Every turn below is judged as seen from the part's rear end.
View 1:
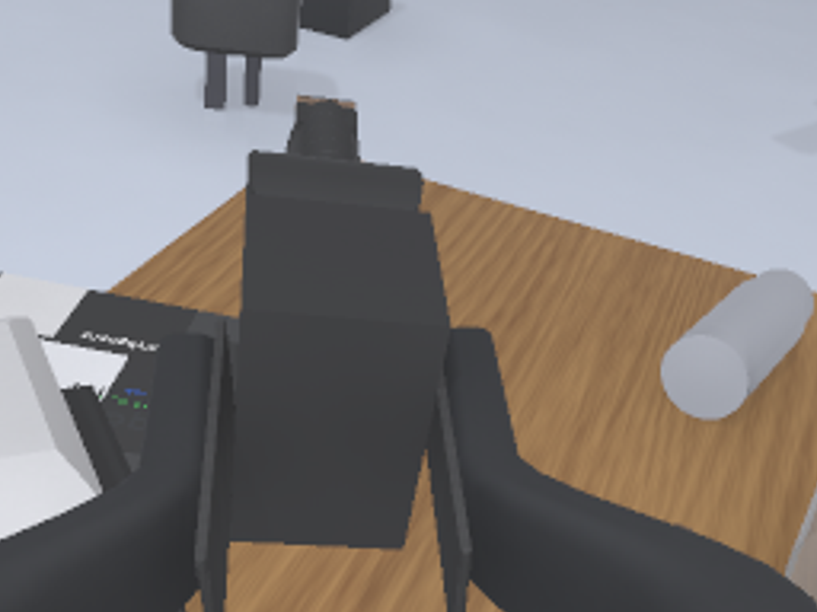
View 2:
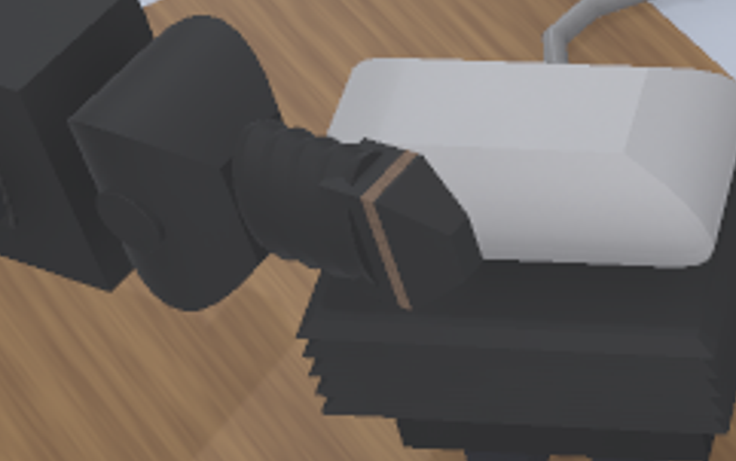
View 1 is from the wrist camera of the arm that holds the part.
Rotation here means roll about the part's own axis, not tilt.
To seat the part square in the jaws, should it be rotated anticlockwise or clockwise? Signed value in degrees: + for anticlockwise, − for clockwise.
7.2
